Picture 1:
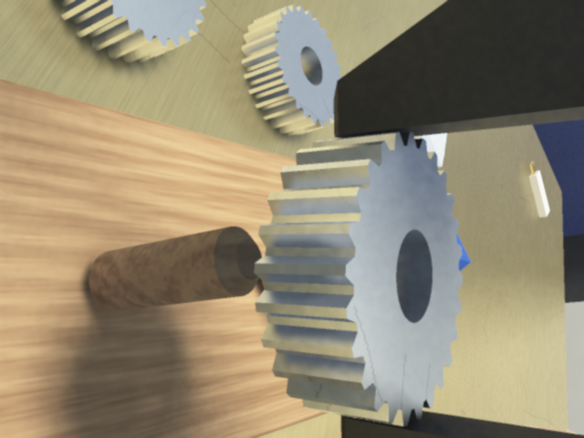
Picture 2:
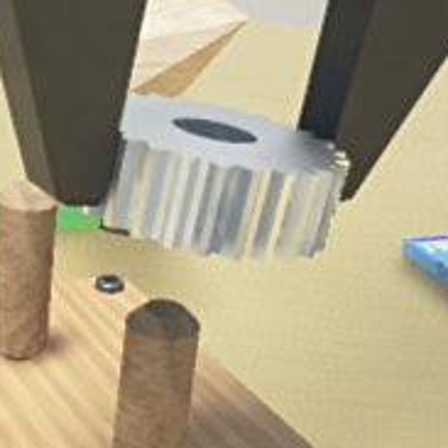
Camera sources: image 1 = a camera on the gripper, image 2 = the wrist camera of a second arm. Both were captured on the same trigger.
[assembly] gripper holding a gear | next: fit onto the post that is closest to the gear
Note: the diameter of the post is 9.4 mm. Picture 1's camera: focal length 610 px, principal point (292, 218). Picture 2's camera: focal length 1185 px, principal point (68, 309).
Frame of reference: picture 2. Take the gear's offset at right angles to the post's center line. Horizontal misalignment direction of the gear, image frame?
right

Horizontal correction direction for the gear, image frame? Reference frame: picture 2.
left

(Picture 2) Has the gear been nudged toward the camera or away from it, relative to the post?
Away from it

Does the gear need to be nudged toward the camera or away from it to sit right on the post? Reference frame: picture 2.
Toward it

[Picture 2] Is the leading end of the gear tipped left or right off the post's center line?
Left

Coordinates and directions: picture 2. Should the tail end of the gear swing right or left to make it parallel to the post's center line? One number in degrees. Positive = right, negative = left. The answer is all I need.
-6

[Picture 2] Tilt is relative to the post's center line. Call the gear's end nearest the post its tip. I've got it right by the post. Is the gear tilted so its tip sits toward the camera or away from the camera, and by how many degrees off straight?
Tip toward the camera, 5°
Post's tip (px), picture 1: (249, 259)
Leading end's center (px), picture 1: (335, 273)
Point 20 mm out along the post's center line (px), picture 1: (386, 237)
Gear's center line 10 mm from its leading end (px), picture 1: (413, 275)
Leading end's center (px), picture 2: (195, 211)
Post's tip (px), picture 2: (164, 308)
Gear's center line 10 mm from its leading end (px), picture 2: (214, 132)
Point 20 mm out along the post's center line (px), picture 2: (182, 156)
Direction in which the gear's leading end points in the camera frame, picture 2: [-0.18, 0.91, 0.38]
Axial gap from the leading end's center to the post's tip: 12.3 mm
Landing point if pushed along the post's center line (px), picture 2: (183, 301)
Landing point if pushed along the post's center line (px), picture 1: (255, 283)
